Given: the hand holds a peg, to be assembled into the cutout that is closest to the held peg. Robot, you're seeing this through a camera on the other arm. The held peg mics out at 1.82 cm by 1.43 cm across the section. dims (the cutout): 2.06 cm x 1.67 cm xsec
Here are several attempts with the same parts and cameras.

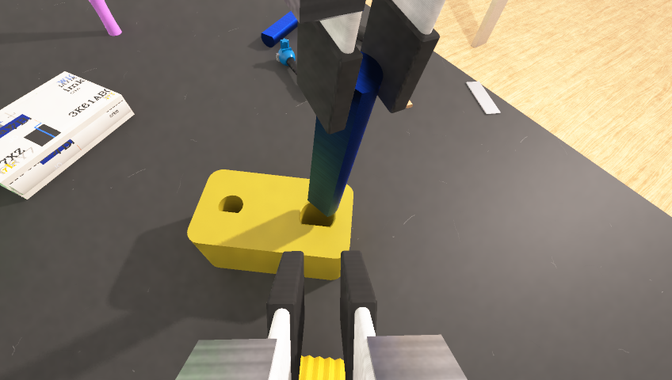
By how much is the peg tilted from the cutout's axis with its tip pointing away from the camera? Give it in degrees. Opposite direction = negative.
5.7
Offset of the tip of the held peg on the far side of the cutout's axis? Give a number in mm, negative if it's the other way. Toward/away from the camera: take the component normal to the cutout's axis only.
2.1
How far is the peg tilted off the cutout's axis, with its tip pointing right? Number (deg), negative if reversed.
-3.9
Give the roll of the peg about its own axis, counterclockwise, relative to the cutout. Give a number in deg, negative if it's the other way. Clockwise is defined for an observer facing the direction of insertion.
-33.7

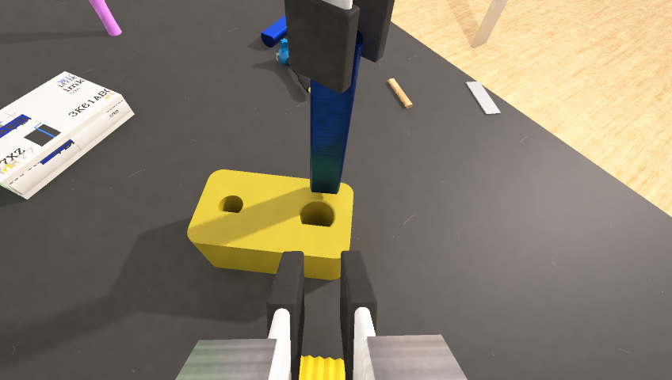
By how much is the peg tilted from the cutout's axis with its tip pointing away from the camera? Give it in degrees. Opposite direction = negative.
0.1
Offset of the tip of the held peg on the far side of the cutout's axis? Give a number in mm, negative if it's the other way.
15.9
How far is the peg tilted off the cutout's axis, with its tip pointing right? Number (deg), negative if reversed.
-0.8
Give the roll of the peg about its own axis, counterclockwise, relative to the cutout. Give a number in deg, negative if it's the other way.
2.4

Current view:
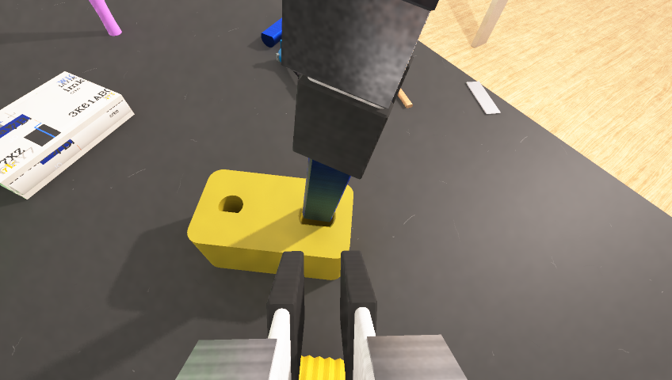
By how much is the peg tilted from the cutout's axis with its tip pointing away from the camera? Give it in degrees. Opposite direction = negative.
10.9
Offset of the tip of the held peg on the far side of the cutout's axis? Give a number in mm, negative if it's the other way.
0.0
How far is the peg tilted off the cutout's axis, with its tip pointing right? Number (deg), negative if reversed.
-4.3
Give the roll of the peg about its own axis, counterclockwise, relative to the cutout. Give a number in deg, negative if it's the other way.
0.2
